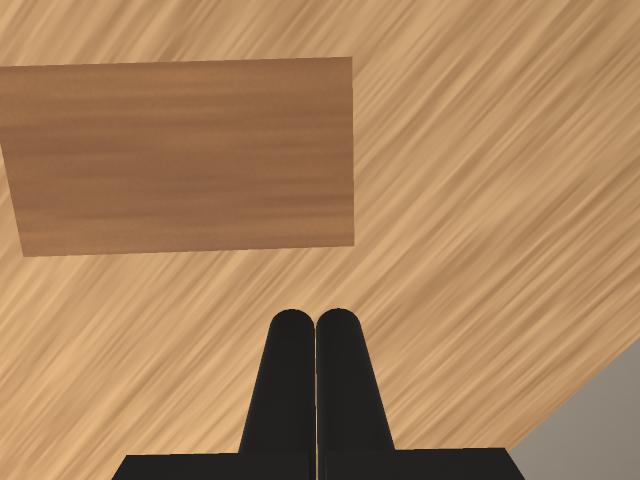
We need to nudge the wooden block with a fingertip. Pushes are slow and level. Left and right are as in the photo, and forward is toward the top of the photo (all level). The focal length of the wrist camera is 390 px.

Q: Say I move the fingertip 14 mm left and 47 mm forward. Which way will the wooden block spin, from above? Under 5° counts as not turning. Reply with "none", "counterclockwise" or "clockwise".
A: counterclockwise
